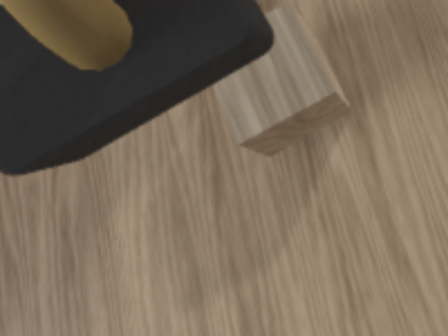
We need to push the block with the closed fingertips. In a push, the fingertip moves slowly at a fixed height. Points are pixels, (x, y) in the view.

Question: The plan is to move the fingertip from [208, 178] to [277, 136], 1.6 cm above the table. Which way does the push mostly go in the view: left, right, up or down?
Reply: right

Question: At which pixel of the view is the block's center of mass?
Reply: [279, 81]

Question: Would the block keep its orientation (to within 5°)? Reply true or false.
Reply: false
